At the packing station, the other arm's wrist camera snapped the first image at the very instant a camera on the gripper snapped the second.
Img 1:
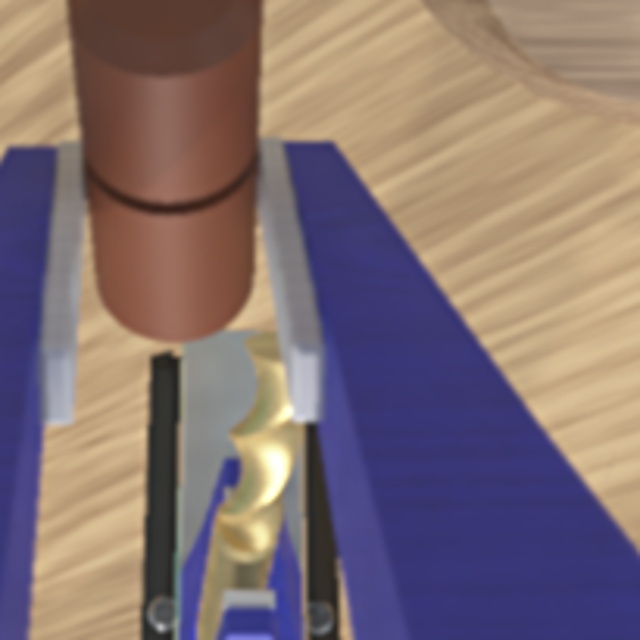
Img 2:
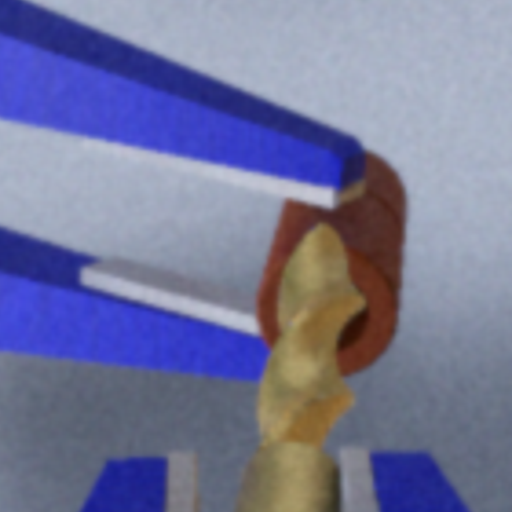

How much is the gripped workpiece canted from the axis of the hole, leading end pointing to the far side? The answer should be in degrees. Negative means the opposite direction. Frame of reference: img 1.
-0.1

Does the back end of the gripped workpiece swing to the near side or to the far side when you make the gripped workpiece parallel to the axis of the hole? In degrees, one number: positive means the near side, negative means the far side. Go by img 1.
0.1

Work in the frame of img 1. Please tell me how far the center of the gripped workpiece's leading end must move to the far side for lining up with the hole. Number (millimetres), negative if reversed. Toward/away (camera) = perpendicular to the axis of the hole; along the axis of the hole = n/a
-1
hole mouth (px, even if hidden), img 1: [175, 276]
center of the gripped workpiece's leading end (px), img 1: [282, 348]
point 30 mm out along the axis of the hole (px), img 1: [181, 446]
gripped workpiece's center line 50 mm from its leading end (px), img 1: [236, 575]
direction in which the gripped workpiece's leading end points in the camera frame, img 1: [0.04, -0.61, -0.79]
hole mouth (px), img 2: [326, 313]
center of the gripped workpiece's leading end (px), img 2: [327, 262]
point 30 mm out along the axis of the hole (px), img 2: [301, 448]
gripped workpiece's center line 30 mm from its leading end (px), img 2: [301, 431]
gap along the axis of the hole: 13 mm
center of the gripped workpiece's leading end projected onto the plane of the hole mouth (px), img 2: [337, 216]
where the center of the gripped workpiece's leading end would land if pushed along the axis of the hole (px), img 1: [287, 267]

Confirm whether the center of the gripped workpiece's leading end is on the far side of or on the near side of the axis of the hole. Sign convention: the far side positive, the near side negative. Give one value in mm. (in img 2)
-9
